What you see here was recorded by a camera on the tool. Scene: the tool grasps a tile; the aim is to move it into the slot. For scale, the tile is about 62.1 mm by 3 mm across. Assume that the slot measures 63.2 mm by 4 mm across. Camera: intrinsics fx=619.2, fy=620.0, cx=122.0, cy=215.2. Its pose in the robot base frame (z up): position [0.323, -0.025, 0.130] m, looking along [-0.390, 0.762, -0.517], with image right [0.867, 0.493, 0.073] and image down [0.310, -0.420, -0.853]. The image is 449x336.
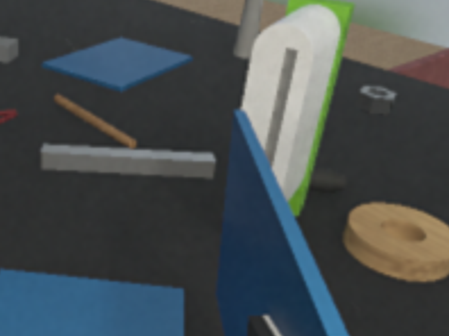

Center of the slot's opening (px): [272, 140]
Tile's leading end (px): [228, 209]
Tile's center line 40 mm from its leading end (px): [253, 294]
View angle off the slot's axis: 25.9 deg
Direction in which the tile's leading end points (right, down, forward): [0.00, -0.52, 0.86]
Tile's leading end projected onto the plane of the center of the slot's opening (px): [273, 158]
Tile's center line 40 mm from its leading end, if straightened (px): [169, 277]
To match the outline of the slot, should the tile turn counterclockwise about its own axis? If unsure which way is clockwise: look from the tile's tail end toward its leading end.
No
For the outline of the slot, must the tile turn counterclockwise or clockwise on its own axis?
Clockwise
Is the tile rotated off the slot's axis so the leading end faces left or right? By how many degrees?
Left, 29.5 deg
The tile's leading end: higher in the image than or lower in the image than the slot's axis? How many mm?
Lower, 6.3 mm
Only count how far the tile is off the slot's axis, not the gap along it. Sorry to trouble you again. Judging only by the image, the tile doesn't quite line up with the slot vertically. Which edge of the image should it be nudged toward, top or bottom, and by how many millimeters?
Top, 6.3 mm
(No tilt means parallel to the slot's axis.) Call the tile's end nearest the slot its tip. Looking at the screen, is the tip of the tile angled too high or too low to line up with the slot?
Too high
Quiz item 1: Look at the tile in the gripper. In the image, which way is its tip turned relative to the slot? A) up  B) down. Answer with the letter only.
A
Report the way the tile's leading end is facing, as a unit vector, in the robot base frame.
[-0.49, 0.87, 0.00]
